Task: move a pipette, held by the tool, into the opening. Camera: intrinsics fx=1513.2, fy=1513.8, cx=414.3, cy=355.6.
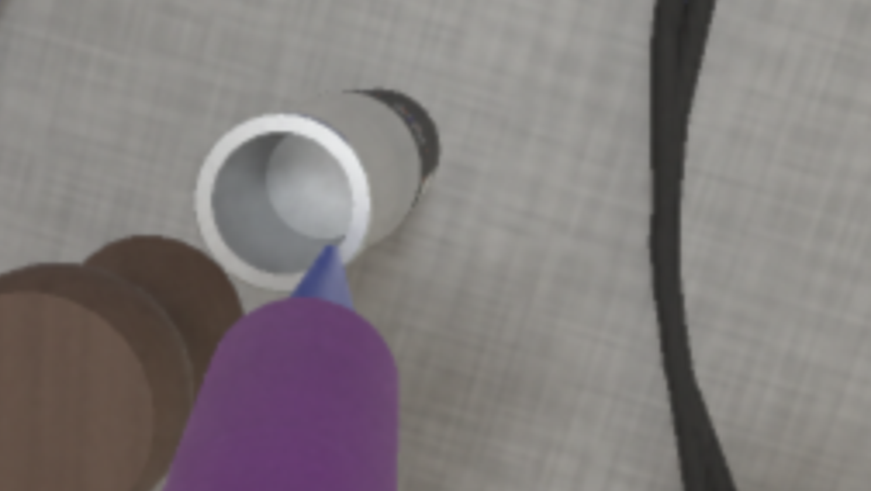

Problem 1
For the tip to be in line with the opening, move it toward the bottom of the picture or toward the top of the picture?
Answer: up
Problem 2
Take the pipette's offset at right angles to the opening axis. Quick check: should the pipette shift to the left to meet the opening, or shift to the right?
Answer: It should shift to the left.
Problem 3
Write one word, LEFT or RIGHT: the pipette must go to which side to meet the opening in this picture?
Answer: LEFT
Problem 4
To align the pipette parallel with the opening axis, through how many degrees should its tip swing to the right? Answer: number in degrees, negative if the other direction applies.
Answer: 3
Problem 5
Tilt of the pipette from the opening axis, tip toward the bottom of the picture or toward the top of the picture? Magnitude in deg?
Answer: up, 9°
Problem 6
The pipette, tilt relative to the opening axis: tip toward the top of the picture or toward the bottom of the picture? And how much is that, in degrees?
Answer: up, 9°
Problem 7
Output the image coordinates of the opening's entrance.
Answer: (282, 203)
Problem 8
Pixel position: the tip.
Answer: (331, 254)
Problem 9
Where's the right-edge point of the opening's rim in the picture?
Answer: (353, 203)
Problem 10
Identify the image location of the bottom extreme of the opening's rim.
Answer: (283, 274)
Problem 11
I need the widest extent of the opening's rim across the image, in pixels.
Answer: 145 px
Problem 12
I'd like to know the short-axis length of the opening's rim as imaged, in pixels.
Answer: 140 px
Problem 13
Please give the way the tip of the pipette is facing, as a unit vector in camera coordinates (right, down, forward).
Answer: [0.00, -0.33, 0.95]
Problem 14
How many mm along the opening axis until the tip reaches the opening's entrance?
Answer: Can't tell exactly from nearly end-on: about 0 to 12 mm. A look from the side would settle it.
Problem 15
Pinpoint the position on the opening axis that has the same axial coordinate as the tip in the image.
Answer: (270, 209)
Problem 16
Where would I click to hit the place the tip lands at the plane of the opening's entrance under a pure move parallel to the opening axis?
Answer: (339, 245)
